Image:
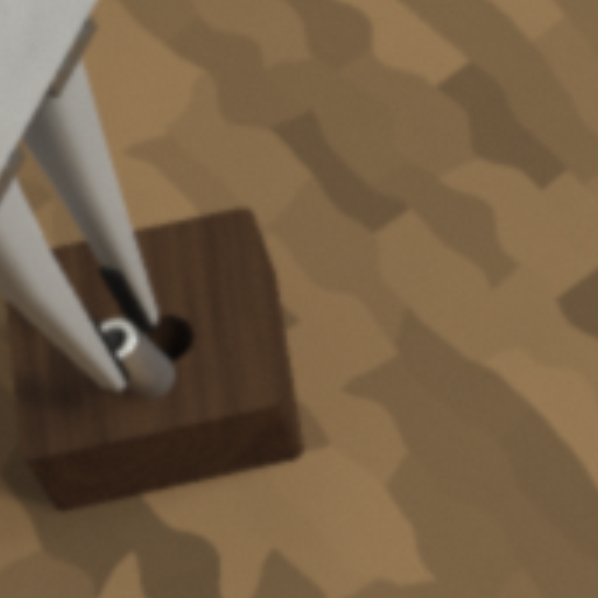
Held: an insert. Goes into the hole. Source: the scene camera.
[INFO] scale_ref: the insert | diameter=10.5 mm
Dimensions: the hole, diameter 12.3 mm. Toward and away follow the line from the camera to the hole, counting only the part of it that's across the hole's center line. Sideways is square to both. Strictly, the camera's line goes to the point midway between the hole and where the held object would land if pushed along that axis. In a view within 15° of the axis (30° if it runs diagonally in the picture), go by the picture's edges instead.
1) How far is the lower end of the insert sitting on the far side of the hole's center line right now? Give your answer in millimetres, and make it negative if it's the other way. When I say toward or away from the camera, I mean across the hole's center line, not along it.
-8.6
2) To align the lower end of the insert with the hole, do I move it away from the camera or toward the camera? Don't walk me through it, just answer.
away
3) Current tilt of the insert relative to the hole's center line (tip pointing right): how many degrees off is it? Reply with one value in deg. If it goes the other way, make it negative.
+11
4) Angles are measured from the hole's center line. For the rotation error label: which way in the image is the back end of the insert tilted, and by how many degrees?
Left, 11°
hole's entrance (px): (166, 339)
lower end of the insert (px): (153, 378)
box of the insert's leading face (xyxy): [131, 357, 174, 399]
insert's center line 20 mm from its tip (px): (117, 343)
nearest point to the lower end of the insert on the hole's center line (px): (165, 336)
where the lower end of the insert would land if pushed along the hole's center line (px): (154, 381)
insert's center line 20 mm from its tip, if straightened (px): (134, 339)
